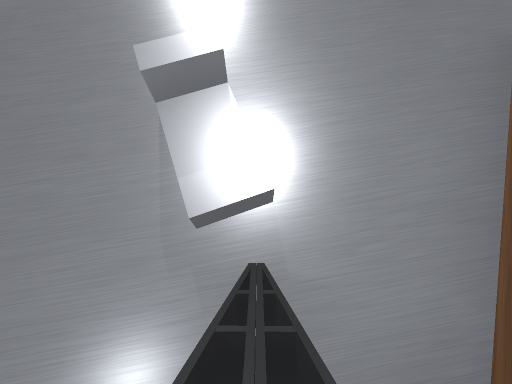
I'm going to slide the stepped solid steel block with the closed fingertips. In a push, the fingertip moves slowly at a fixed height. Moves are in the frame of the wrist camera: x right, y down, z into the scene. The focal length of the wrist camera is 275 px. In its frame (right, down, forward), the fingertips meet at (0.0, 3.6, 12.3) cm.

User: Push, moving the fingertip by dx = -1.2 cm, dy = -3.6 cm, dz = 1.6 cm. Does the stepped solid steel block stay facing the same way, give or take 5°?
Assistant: Yes.

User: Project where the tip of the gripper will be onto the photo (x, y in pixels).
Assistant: (232, 190)

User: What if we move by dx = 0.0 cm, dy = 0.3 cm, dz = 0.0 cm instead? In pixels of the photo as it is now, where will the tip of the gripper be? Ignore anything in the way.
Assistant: (256, 277)

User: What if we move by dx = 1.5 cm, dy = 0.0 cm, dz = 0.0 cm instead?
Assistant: (289, 271)

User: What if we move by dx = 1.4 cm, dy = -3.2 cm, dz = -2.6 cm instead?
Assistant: (297, 203)
